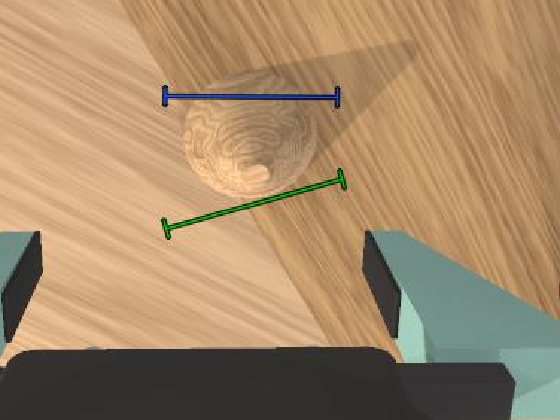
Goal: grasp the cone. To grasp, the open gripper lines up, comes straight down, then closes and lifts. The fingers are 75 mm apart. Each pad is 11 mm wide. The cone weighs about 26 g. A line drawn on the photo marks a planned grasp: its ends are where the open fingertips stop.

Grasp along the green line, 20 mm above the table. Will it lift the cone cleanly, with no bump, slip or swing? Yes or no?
No
